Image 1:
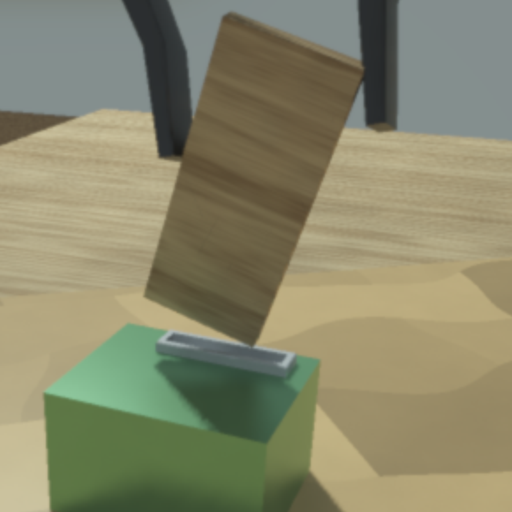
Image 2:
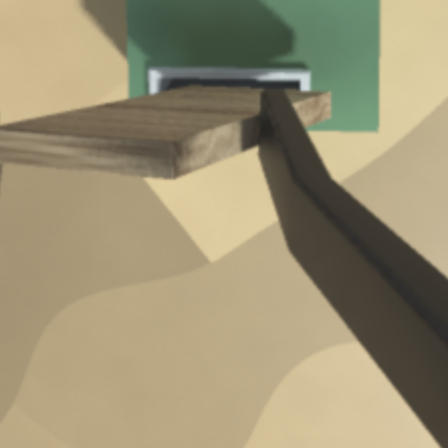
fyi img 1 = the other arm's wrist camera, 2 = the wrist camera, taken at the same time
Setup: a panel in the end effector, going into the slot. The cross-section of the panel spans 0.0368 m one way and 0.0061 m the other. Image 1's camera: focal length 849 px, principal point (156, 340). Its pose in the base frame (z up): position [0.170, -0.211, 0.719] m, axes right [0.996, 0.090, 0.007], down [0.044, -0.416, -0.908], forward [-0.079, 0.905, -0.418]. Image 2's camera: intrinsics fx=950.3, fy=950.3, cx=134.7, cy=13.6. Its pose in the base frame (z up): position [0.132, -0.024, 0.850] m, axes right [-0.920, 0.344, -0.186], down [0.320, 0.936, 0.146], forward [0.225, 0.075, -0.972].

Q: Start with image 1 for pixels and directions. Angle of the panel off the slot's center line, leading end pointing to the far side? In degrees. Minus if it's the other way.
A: +13
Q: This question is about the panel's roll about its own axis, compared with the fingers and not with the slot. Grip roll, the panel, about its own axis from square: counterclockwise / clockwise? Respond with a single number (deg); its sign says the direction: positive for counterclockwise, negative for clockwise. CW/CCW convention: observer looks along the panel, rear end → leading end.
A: -2
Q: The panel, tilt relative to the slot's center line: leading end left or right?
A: Left
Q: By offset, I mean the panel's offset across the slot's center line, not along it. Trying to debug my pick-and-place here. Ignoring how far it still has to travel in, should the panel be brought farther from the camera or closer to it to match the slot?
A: Closer
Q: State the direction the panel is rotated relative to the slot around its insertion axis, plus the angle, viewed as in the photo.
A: counterclockwise, 2°
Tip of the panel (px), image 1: (200, 317)
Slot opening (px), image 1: (225, 347)
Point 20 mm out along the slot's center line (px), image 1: (228, 285)
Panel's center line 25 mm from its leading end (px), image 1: (224, 249)
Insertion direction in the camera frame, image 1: [-0.01, 0.91, 0.42]
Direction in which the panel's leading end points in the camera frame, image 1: [-0.23, 0.76, 0.60]
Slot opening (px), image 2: (227, 91)
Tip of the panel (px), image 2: (258, 100)
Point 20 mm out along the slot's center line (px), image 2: (220, 110)
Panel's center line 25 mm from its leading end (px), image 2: (218, 112)
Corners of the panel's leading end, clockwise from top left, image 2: (191, 85), (331, 91), (331, 117), (191, 109)
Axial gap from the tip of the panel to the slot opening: 8.0 mm
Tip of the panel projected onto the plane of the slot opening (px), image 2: (260, 93)
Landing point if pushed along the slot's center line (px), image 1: (200, 341)
